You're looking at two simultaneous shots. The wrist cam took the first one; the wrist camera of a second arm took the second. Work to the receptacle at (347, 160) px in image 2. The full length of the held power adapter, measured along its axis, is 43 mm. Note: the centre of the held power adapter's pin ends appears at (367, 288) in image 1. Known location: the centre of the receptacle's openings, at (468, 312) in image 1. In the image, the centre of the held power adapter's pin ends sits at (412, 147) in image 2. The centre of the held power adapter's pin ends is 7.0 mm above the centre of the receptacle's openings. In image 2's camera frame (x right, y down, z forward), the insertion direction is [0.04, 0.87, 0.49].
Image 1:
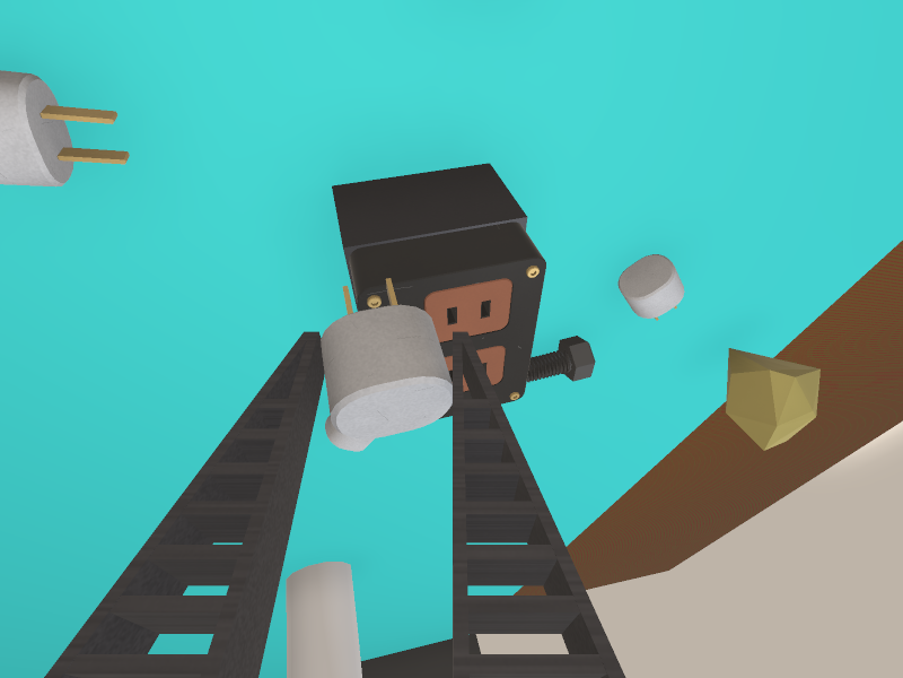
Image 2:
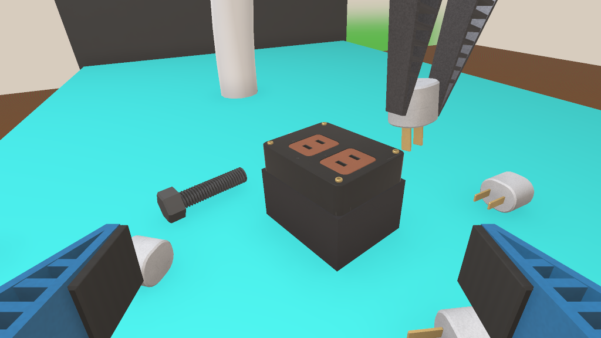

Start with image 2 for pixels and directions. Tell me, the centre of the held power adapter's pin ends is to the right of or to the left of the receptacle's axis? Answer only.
right

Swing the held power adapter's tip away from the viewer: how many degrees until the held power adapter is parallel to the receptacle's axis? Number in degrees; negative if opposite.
4.3

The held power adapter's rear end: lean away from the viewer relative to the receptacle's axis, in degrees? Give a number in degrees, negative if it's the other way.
4.3

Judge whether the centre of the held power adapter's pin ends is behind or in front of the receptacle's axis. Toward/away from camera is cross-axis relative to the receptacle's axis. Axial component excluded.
behind

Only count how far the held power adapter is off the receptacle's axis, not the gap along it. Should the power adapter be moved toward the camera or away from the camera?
toward the camera

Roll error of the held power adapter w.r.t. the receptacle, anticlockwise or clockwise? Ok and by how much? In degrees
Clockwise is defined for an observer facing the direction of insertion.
clockwise, 0.9°

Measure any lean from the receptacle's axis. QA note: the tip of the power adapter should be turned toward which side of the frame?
Left

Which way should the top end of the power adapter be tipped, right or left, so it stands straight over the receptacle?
It should be tipped right.

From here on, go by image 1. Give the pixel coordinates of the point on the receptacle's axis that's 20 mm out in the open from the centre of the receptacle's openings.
(486, 352)

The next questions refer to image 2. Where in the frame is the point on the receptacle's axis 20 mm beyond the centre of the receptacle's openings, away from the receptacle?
(348, 132)

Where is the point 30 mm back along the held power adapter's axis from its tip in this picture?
(412, 102)

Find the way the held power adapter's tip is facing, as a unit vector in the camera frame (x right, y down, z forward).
[0.12, 0.91, 0.40]

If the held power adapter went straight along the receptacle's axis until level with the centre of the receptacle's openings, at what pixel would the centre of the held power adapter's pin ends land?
(410, 156)

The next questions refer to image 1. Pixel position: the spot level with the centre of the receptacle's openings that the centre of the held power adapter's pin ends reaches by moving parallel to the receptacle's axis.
(364, 274)

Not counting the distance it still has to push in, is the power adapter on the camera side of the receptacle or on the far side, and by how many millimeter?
On the camera side, 31 mm.

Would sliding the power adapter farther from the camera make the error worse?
No
